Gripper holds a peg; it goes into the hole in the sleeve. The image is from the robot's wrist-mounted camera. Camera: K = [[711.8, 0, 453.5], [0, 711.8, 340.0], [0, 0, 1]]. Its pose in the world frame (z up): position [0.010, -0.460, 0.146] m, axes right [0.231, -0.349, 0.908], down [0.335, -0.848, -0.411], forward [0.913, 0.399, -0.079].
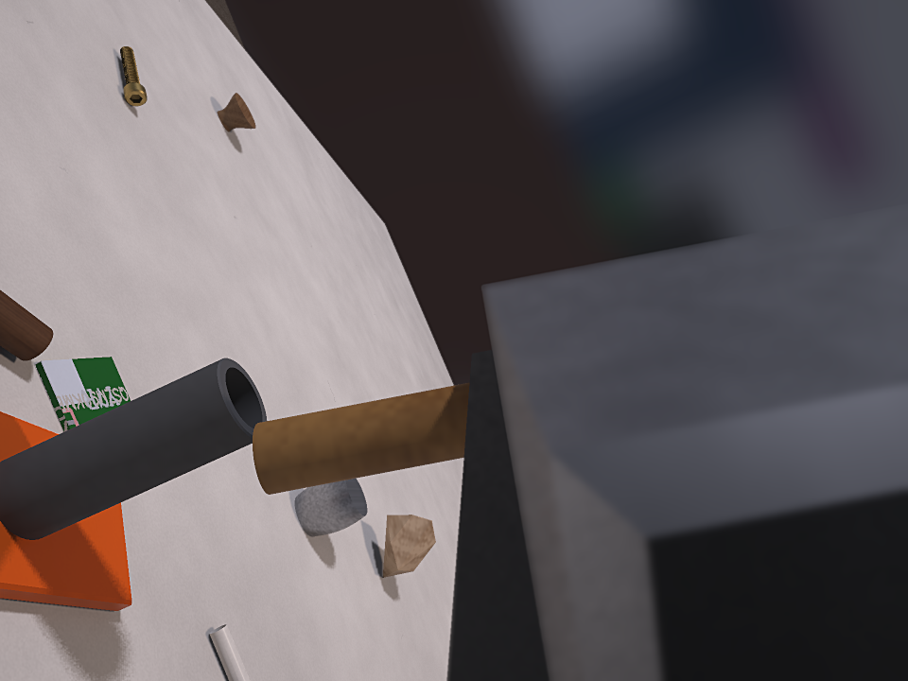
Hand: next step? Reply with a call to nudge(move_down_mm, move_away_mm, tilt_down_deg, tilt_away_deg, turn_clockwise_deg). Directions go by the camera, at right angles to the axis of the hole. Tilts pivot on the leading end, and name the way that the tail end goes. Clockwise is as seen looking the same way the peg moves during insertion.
nudge(-12.4, 14.6, -14, -4, 0)

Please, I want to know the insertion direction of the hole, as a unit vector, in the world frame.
[0.00, 0.00, -1.00]

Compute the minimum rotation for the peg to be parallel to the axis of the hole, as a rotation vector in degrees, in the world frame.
[-11, -9, 0]

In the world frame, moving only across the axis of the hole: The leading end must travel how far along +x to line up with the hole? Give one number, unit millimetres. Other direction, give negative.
8.3

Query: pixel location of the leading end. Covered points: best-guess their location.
[264, 458]

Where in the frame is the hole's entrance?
[244, 397]

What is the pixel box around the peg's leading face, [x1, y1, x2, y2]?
[252, 422, 276, 494]

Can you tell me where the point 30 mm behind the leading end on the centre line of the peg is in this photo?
[423, 428]

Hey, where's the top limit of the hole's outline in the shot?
[230, 367]

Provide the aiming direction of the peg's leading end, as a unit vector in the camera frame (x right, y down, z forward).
[-0.98, 0.19, 0.00]

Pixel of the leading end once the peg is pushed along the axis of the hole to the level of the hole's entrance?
[243, 467]

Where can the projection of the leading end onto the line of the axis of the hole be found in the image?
[263, 389]
